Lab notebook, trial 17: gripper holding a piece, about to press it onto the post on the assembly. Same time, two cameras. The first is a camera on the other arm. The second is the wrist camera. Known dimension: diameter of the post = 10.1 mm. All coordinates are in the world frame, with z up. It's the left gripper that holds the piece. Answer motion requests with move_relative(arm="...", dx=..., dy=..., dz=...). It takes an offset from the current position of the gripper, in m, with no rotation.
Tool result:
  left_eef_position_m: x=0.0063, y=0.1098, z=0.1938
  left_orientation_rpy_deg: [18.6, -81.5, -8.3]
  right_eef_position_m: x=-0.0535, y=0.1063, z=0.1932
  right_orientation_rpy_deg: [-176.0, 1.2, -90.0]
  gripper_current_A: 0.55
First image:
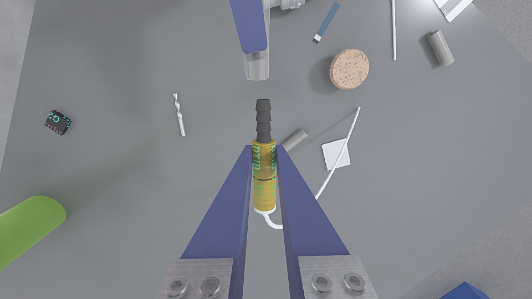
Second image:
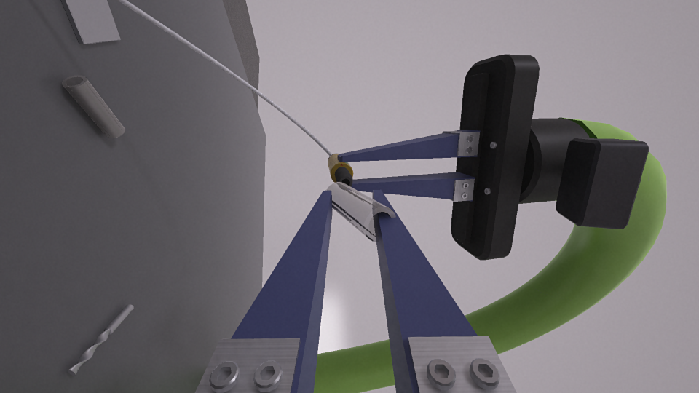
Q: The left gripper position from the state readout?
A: x=0.0063, y=0.1098, z=0.1938

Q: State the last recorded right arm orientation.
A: [-176.0, 1.2, -90.0]

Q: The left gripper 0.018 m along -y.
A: move_relative(arm="left", dx=0.0000, dy=-0.0180, dz=0.0000)
